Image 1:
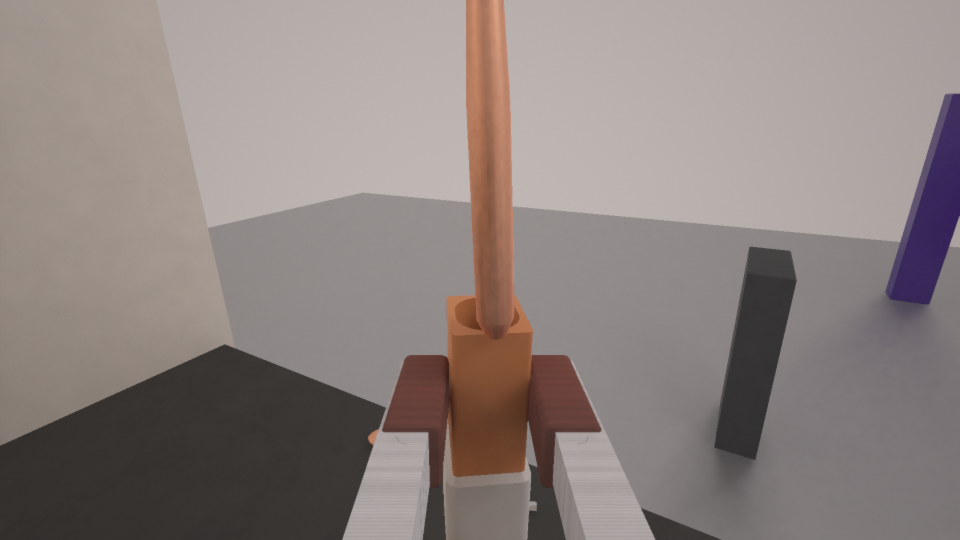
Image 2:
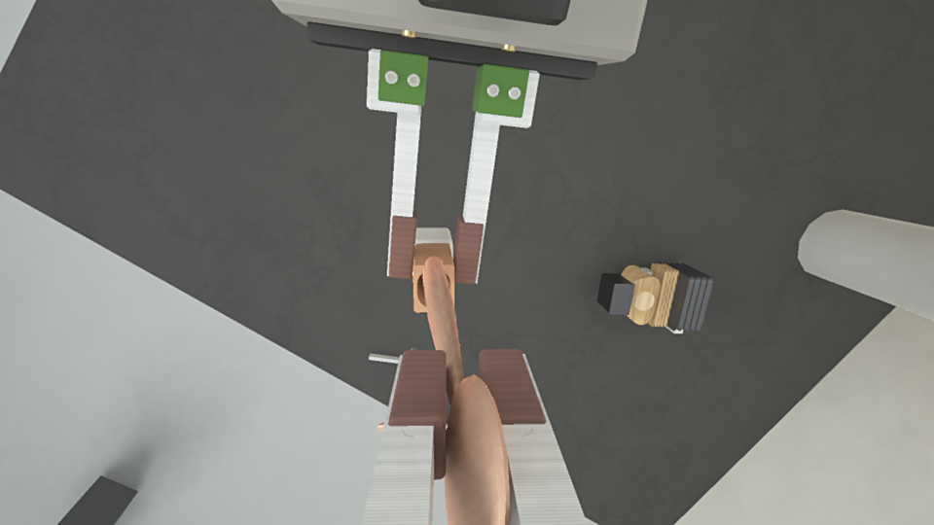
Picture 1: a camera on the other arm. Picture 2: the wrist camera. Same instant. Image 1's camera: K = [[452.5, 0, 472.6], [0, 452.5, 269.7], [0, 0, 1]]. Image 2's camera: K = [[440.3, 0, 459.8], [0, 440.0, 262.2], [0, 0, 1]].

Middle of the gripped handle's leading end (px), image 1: (496, 332)
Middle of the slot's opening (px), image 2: (434, 289)
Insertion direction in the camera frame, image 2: [-0.08, -0.29, 0.95]
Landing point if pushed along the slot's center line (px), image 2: (432, 265)
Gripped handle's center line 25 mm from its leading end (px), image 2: (436, 289)
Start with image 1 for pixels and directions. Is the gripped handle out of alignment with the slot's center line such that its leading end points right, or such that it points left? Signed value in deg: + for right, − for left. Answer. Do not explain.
3
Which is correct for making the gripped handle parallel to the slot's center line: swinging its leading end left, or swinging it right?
Left
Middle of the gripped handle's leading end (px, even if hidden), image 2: (432, 265)
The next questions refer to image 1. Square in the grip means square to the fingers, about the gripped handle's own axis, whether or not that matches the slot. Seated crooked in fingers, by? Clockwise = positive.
+15°
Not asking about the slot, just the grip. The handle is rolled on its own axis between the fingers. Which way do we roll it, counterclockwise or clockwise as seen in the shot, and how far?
Counterclockwise, 15°
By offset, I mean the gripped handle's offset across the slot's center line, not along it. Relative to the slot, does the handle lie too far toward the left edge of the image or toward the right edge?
It lies too far toward the right edge.
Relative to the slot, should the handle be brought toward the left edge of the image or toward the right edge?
It should be brought toward the left edge.
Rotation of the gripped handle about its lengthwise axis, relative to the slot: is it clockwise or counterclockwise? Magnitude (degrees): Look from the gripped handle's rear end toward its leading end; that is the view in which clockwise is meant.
15 deg clockwise
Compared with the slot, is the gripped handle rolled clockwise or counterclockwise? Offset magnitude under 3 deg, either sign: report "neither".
Clockwise
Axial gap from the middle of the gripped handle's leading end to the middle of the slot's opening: 0.3 mm
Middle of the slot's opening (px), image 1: (486, 312)
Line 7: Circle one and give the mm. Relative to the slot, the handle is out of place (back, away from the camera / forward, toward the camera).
Forward, toward the camera, 10.0 mm
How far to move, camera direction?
10.0 mm away from the camera.
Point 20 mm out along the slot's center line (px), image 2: (435, 307)
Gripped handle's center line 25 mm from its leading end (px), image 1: (492, 209)
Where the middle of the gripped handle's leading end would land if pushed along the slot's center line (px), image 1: (496, 333)
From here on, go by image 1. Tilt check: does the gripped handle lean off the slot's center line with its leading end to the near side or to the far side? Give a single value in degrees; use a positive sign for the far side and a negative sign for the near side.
-2
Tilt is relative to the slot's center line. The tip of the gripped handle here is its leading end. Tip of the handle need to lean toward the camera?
No
